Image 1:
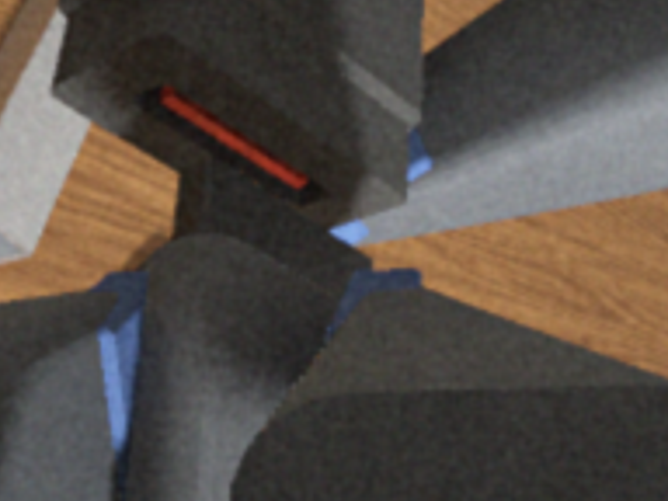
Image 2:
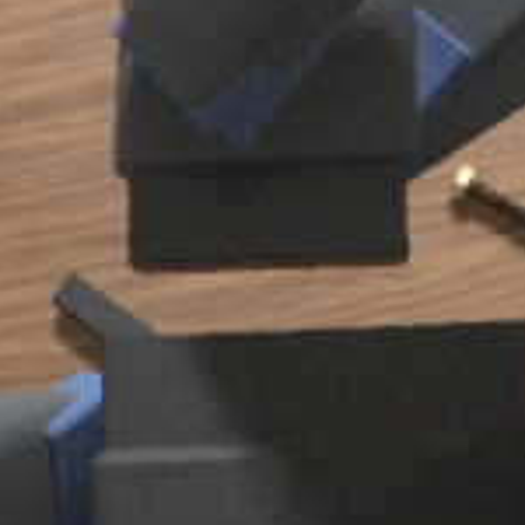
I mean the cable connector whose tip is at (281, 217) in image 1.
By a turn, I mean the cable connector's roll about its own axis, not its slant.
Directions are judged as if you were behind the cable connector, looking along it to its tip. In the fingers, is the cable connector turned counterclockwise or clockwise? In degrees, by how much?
Counterclockwise, 31.0 deg

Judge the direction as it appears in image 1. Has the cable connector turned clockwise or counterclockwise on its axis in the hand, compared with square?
Counterclockwise

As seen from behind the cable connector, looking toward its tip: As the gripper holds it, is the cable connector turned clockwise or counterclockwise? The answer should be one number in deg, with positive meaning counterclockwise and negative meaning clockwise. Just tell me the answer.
+31.0
